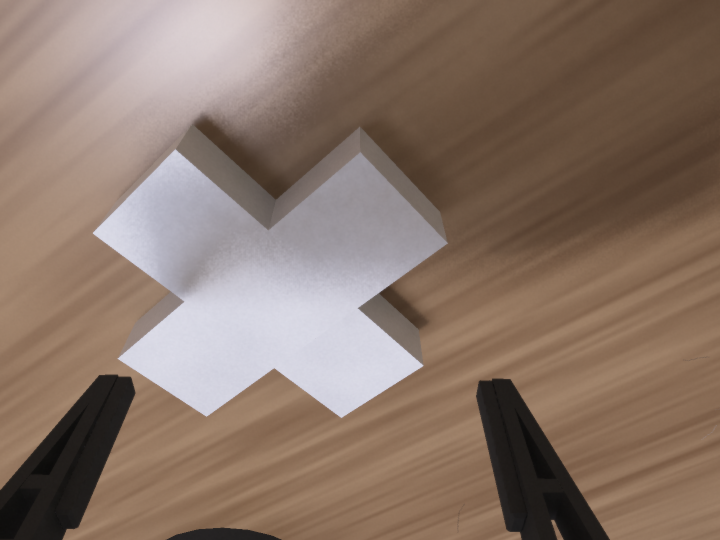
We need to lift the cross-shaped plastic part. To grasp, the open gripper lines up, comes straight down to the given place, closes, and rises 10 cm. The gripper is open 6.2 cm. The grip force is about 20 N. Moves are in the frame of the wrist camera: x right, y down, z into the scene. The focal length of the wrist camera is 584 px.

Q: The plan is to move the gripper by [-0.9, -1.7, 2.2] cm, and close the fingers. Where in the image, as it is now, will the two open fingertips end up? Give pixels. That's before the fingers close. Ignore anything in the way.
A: [131, 287] and [415, 290]

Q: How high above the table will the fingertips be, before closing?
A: 0.9 cm

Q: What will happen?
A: It's held firmly, and lifts cleanly.

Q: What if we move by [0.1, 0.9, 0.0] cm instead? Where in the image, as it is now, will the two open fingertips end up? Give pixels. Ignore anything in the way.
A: [142, 432] and [485, 435]

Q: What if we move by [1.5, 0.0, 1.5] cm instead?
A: [235, 368] and [534, 372]

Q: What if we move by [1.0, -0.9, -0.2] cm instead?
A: [186, 333] and [533, 337]

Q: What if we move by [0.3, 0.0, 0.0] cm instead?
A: [148, 383] and [491, 387]

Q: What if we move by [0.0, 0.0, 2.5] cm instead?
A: [177, 361] and [454, 364]
